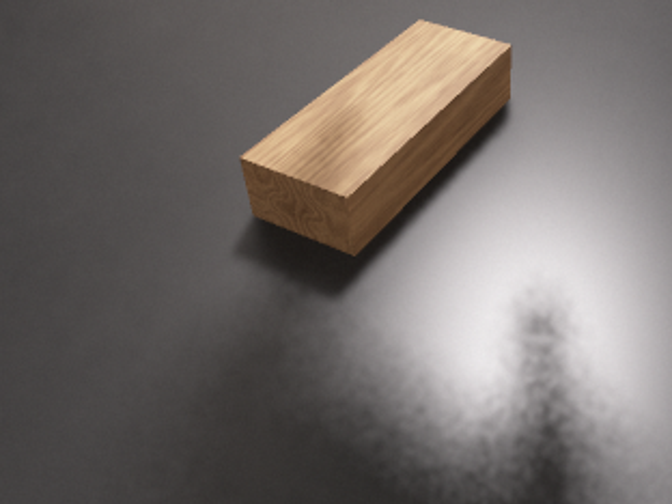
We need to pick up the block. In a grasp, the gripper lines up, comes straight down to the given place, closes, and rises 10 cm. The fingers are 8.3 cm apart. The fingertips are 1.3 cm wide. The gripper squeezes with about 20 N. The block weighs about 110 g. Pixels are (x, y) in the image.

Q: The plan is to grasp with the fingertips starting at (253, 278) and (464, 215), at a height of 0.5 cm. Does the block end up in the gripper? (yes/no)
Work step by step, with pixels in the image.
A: Way in: clear.
The fingers overlap it by 2.4 cm from their tips.
They meet a corner or a slope.
That's too steep for friction to hold.
Answer: no
